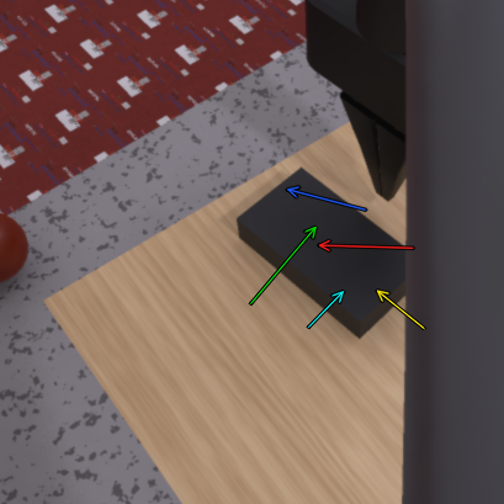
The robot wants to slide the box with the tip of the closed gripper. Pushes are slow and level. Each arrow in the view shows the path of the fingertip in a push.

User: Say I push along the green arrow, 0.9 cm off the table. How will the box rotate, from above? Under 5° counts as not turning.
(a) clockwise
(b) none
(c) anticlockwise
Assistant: a
